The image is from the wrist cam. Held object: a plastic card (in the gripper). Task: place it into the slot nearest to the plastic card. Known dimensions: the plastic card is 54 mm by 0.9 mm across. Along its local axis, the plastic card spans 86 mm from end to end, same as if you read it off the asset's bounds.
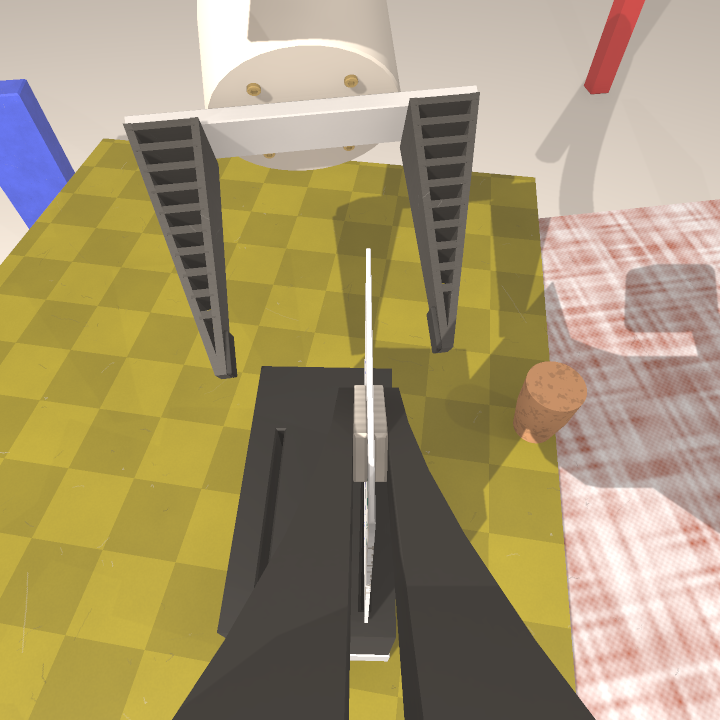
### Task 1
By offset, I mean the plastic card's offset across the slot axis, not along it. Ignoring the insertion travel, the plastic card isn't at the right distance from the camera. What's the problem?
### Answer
It's too close to the camera.
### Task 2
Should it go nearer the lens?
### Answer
No
